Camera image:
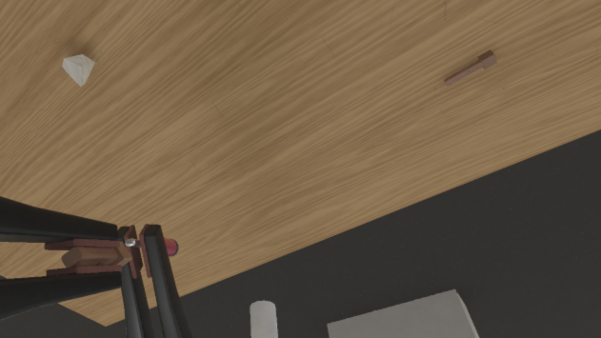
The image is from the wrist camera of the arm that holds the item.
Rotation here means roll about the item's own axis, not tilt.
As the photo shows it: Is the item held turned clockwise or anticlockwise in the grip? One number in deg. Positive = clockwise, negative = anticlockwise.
-29
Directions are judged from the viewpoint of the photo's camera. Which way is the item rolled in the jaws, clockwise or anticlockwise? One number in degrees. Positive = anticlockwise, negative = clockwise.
29
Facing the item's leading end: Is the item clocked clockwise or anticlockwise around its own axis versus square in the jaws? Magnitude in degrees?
29° clockwise
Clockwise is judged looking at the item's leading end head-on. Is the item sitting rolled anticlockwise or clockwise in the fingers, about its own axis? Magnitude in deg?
29° clockwise
